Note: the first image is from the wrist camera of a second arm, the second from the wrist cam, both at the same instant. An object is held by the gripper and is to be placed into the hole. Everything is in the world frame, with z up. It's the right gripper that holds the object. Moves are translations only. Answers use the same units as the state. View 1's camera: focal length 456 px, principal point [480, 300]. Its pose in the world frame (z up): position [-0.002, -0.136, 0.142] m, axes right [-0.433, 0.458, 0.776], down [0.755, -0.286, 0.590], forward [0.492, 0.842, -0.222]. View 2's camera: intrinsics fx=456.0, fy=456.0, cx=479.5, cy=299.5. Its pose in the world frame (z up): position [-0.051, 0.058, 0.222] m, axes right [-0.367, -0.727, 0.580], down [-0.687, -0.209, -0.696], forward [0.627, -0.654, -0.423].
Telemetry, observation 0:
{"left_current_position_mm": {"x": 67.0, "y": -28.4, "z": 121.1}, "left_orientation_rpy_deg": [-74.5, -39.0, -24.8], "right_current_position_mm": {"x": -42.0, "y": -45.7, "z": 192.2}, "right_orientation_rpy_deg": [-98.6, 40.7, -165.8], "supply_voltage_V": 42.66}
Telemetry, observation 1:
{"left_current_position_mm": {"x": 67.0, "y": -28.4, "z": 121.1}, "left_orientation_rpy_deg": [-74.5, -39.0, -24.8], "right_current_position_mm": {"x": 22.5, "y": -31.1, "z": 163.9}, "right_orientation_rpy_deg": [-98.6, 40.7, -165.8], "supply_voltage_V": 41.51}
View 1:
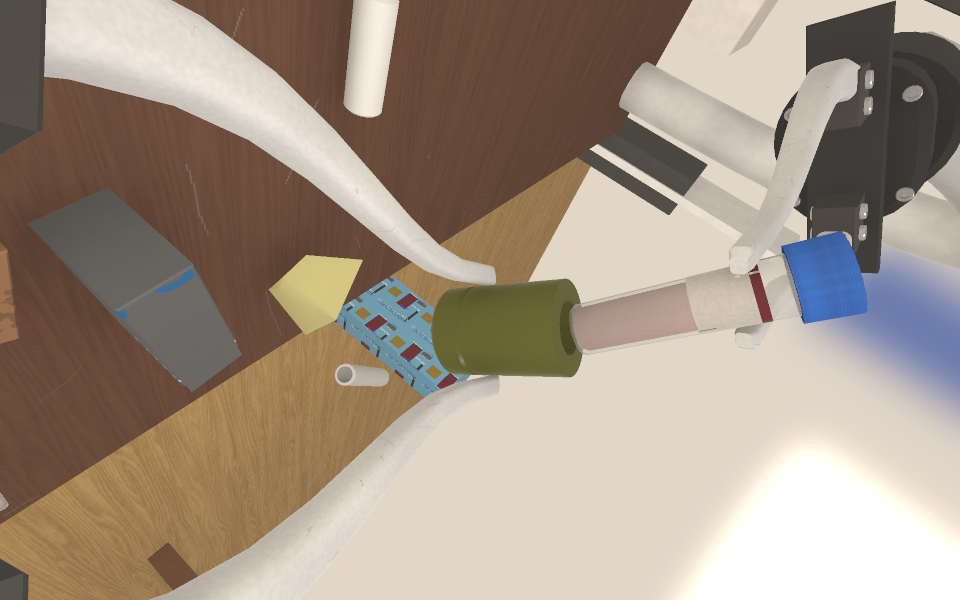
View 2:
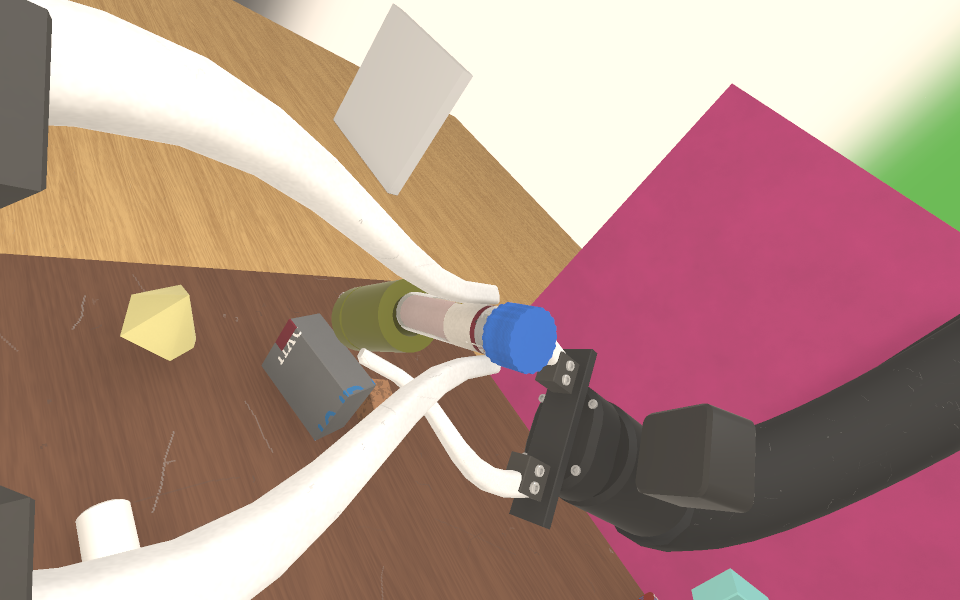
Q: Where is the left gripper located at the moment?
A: {"x": 67.0, "y": -28.4, "z": 121.1}
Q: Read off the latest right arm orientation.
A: [-98.6, 40.7, -165.8]
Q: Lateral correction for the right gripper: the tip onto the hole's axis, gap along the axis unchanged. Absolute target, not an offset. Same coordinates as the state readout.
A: {"x": 21.6, "y": -32.1, "z": 163.1}
